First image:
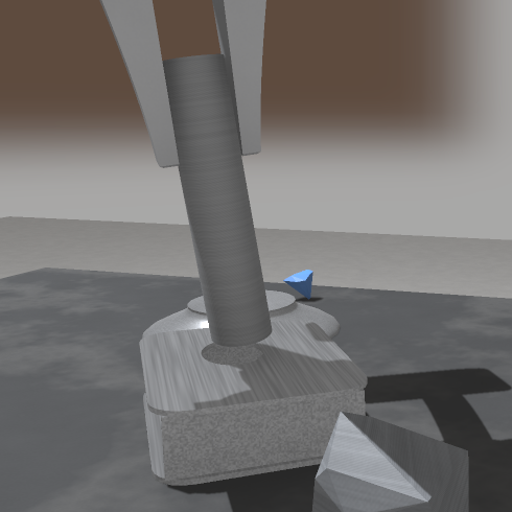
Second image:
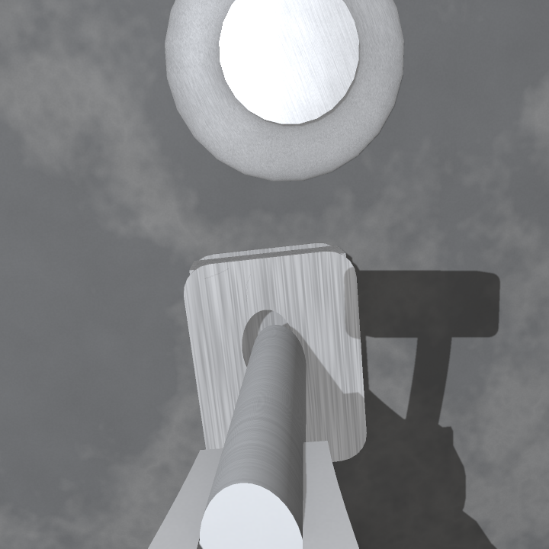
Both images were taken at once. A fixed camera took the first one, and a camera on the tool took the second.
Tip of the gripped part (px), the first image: [241, 333]
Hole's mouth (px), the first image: [232, 351]
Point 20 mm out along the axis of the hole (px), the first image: [229, 301]
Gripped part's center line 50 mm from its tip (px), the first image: [217, 204]
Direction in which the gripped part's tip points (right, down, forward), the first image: [0.12, 0.97, 0.21]
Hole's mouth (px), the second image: [268, 348]
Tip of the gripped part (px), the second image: [278, 363]
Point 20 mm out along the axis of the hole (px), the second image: [271, 366]
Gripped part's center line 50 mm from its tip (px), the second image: [270, 425]
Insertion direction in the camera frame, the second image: [-0.06, -0.22, 0.97]
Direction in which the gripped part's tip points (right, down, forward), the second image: [0.07, -0.22, 0.97]
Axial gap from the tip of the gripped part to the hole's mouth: 8.0 mm
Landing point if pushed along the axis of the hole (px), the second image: [277, 356]
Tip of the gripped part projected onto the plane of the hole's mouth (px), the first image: [242, 353]
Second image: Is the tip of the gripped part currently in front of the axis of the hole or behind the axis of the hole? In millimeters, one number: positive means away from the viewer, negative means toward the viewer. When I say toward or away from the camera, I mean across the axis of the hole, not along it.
4.3
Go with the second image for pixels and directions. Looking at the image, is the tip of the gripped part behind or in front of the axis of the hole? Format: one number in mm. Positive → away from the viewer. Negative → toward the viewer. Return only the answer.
4.3
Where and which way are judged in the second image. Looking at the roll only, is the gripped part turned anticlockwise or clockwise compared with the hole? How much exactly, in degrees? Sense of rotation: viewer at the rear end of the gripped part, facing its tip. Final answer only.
Anticlockwise, 1°
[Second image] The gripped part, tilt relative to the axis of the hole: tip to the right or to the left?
Right
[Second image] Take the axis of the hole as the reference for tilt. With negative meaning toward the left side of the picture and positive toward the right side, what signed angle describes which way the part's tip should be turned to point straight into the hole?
-7°
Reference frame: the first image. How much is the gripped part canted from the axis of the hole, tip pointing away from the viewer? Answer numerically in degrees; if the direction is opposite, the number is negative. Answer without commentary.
1
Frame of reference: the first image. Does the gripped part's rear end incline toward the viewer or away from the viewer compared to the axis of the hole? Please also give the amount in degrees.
Toward, 1°
